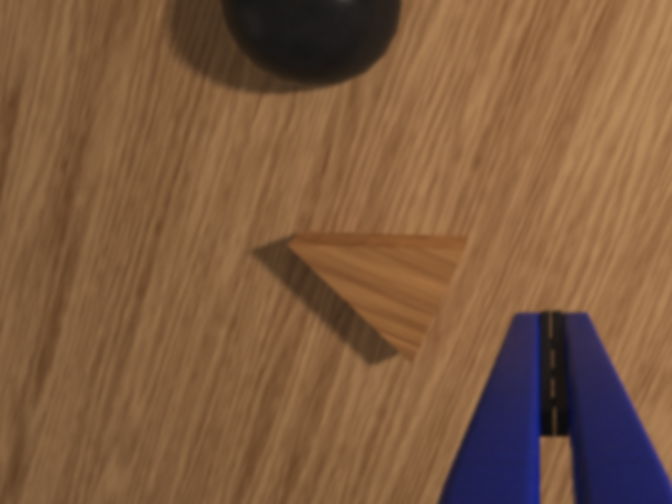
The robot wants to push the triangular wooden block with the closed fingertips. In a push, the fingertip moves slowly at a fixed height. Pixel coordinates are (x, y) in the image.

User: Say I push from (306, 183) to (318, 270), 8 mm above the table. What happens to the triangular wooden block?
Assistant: It slides, and turns counterclockwise by about 20° (seen from above).
